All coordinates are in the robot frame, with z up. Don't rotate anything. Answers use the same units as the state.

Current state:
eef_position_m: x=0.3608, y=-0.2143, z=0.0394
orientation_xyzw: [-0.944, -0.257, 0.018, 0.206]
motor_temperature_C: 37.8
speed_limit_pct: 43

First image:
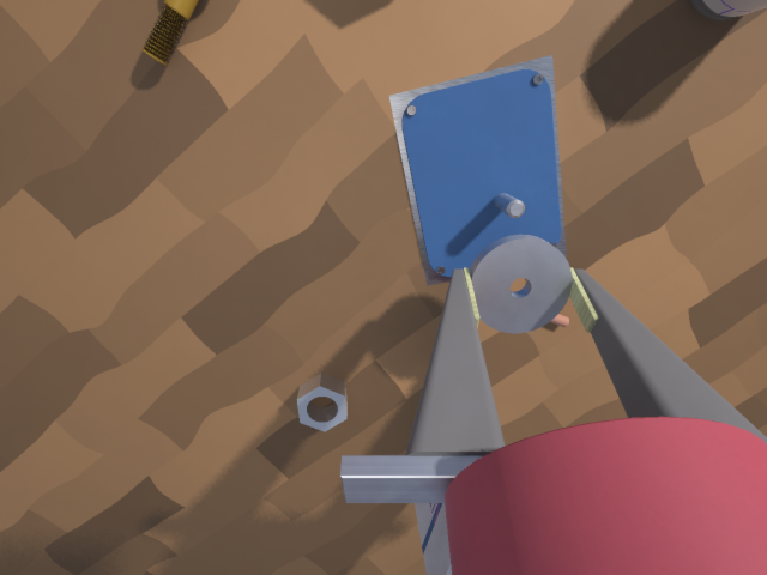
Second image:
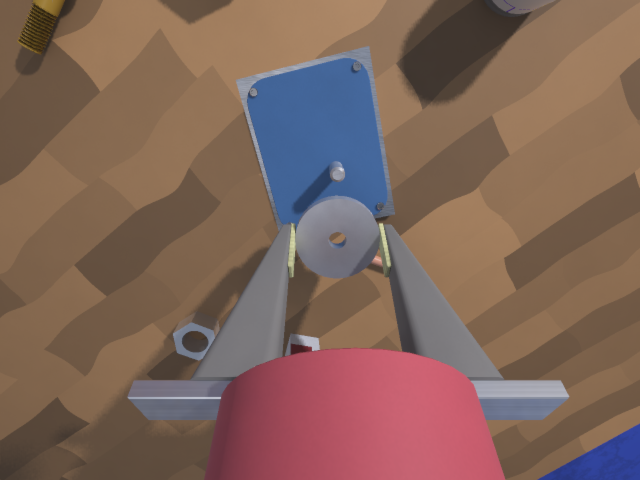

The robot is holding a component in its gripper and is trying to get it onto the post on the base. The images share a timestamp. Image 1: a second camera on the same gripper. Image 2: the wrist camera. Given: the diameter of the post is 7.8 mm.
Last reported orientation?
[-0.944, -0.257, 0.018, 0.206]

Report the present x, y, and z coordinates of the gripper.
x=0.3608, y=-0.2143, z=0.0394
